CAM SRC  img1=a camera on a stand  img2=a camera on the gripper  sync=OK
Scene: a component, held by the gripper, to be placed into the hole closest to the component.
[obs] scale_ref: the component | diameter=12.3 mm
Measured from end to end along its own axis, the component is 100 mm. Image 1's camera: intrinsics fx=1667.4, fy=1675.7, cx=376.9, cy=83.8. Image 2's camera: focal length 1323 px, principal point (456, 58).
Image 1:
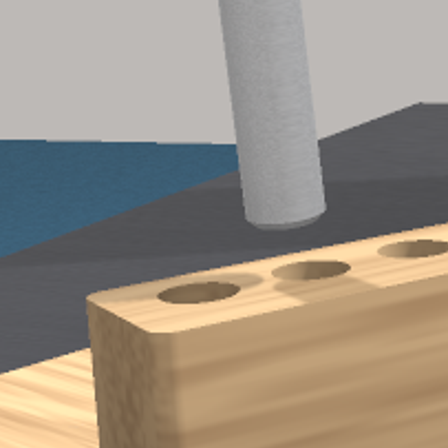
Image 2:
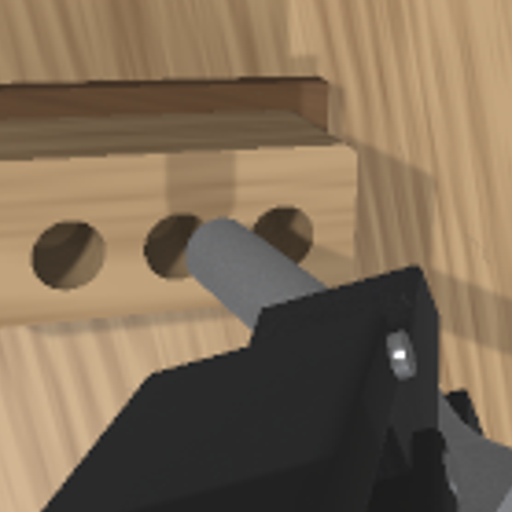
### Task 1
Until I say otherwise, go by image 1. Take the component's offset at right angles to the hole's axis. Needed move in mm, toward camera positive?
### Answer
-3.6 mm
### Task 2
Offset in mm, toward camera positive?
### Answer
3.6 mm
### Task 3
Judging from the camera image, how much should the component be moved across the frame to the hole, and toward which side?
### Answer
3.2 mm toward the right
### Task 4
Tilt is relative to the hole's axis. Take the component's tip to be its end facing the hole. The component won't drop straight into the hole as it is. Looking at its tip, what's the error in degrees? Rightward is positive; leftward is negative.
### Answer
+3°
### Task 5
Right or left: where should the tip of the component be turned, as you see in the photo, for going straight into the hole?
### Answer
left
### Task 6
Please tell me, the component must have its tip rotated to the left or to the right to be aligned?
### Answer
To the left.
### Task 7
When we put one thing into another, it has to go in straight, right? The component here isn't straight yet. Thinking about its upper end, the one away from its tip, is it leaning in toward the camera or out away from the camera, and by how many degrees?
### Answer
In toward the camera, 3 degrees.
